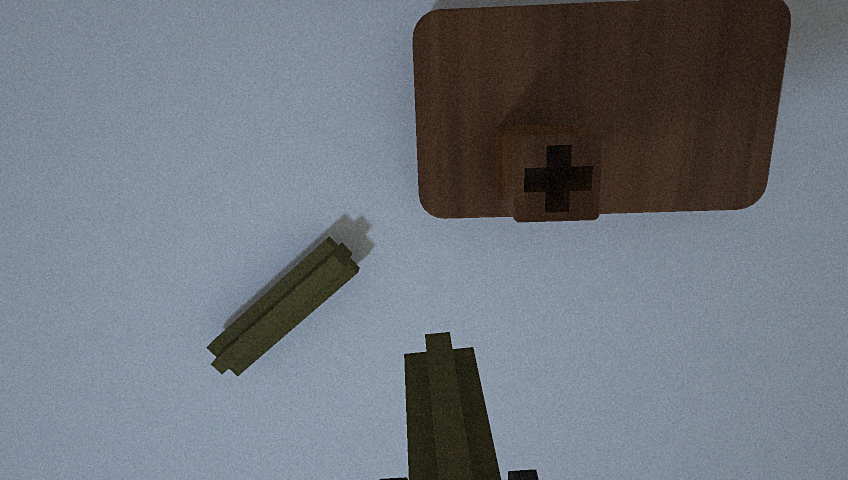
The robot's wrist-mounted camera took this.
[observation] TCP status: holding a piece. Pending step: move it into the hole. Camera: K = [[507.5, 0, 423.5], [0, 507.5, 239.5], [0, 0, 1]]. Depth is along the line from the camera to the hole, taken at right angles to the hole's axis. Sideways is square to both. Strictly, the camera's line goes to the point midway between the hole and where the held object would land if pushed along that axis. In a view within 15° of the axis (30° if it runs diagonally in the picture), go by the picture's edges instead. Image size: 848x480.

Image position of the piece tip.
(439, 359)
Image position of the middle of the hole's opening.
(558, 179)
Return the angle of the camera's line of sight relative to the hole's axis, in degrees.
16°
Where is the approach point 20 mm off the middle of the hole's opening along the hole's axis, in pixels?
(585, 197)
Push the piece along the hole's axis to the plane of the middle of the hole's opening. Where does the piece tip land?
(439, 328)
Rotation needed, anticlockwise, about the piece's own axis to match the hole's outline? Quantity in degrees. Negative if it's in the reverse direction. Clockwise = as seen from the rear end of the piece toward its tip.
-2
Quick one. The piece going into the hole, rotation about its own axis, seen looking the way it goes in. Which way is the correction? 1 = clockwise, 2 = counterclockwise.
1
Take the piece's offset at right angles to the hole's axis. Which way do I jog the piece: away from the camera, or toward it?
toward
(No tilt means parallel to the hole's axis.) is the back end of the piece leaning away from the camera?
yes
